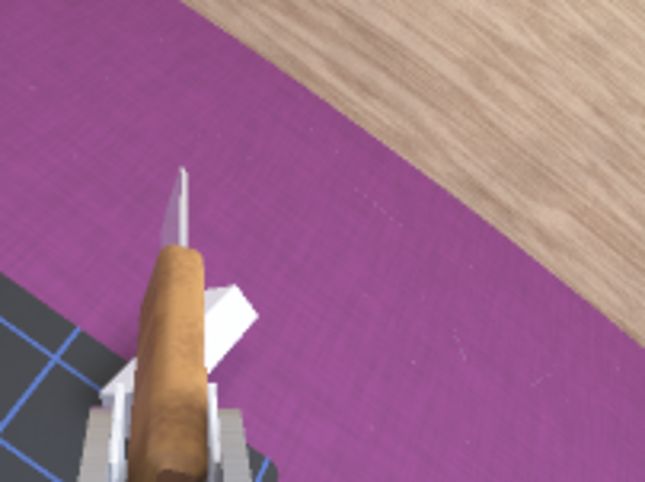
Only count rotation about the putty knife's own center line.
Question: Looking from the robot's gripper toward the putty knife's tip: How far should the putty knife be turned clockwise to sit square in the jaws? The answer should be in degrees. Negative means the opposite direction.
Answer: -16

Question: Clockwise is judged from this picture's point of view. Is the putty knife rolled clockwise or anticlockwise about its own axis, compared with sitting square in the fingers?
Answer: clockwise

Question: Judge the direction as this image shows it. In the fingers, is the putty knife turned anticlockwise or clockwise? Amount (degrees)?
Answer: 16° clockwise

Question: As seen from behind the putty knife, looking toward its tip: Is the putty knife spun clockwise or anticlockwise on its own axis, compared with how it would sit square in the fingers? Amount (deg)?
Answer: 16° clockwise
